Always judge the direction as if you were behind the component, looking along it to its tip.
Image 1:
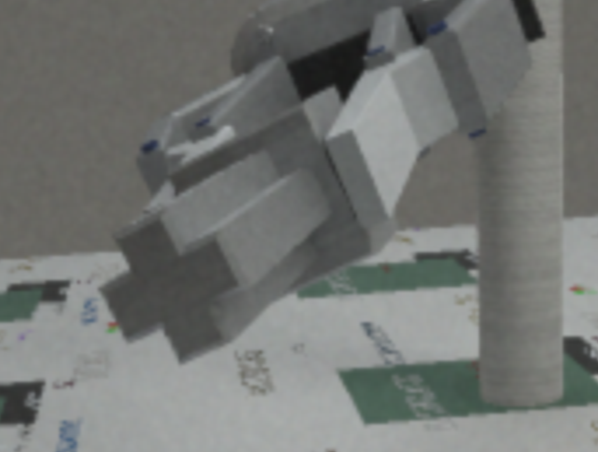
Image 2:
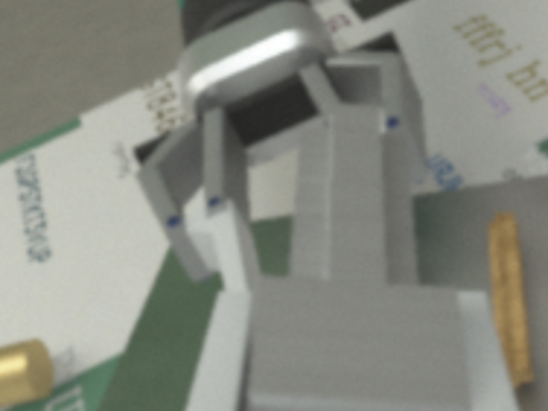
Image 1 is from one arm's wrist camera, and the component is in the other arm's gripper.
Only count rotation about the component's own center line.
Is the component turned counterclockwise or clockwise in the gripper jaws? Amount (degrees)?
Clockwise, 5 degrees
